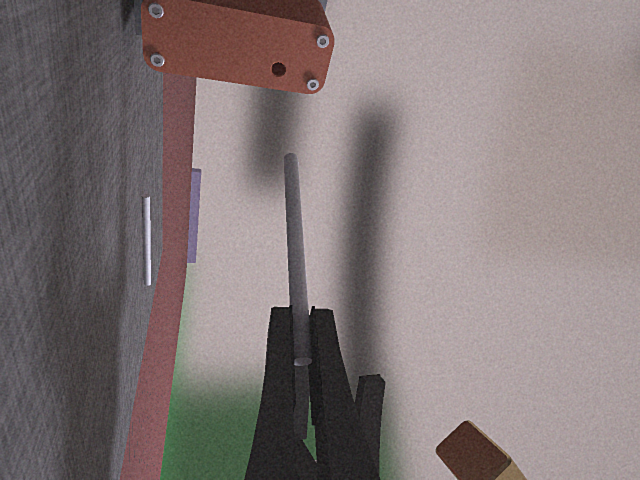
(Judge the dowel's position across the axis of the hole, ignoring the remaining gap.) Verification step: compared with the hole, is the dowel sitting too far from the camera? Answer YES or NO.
NO

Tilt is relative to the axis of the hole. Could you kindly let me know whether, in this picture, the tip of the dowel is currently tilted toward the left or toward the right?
The tip is tilted toward the right.

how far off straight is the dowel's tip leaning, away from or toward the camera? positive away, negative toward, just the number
-5°
